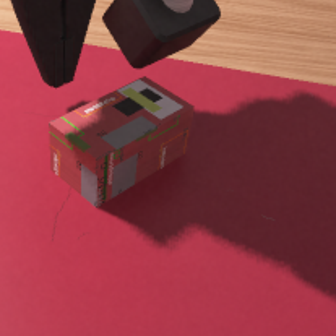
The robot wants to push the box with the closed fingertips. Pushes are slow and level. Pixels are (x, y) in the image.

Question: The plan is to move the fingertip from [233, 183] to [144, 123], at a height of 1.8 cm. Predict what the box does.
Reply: It slides, and turns counterclockwise by about 20° (seen from above).
